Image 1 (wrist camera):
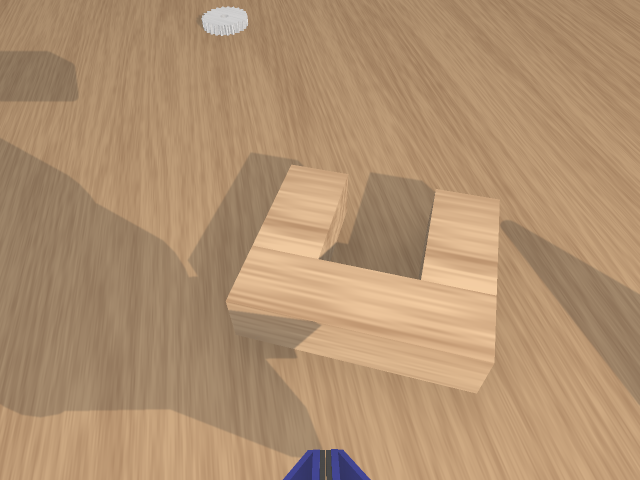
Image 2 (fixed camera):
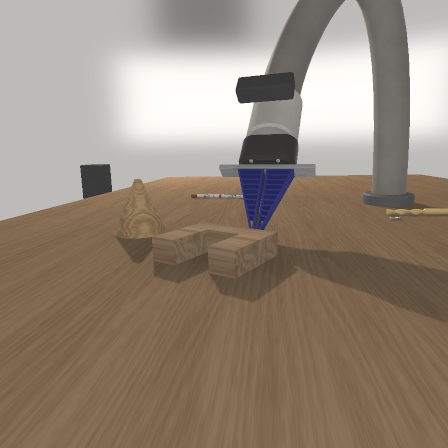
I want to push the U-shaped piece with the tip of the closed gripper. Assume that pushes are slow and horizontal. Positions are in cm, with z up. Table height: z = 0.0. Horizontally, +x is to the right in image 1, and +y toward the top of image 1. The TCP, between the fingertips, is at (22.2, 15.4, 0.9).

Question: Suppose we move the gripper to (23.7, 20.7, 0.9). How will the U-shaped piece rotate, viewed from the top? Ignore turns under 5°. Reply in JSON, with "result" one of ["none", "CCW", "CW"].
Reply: {"result": "none"}
